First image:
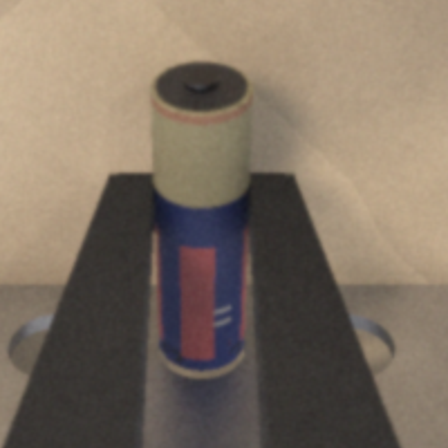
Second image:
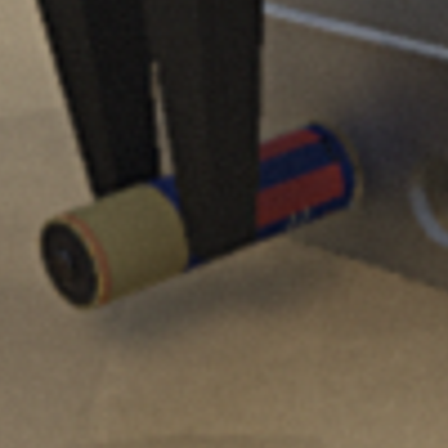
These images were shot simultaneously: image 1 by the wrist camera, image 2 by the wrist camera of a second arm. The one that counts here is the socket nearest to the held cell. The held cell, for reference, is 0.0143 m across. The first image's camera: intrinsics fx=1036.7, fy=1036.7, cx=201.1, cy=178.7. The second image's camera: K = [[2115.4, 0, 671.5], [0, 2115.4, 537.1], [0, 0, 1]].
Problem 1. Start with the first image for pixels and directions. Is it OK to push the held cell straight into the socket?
Yes. It's lined up and straight, so slide it straight in.
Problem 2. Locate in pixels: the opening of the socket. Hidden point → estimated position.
[201, 345]
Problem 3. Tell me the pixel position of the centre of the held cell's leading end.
[201, 341]
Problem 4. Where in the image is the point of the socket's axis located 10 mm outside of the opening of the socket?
[201, 301]
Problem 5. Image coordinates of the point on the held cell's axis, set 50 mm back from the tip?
[201, 85]
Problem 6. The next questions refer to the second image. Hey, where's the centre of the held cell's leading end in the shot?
[325, 167]
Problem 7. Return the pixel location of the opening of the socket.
[330, 165]
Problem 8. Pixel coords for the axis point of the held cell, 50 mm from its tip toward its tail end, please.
[68, 265]
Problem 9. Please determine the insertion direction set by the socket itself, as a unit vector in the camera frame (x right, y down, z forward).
[0.63, -0.40, 0.67]
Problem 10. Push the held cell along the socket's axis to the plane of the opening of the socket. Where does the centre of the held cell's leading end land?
[330, 165]
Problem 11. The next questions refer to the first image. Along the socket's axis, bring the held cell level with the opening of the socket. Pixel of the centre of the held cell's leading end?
[201, 345]
